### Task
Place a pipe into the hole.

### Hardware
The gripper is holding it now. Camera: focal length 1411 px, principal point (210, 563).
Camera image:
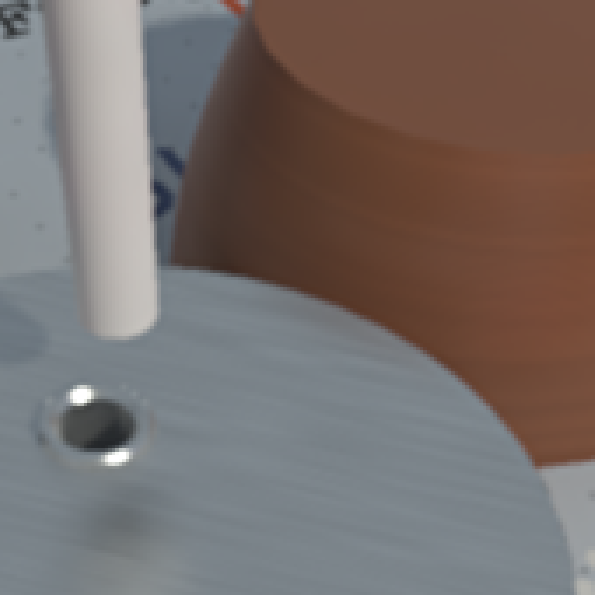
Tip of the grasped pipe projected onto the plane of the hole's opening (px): (120, 414)
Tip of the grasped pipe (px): (117, 311)
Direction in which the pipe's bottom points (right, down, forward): [0.02, 0.64, 0.77]
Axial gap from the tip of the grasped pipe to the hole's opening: 1.40 cm
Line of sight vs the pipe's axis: 50°
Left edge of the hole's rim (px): (57, 420)
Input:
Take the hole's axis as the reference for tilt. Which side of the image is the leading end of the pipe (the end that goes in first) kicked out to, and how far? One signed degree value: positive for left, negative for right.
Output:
-3°
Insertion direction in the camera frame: [-0.03, 0.66, 0.75]
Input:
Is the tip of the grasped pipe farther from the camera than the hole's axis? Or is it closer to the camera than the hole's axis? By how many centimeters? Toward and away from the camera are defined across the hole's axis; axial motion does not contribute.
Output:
Farther, 0.06 cm
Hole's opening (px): (96, 419)
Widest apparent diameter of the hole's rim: 79 px
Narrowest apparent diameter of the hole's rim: 54 px
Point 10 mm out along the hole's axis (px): (93, 347)
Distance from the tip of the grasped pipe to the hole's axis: 0.26 cm
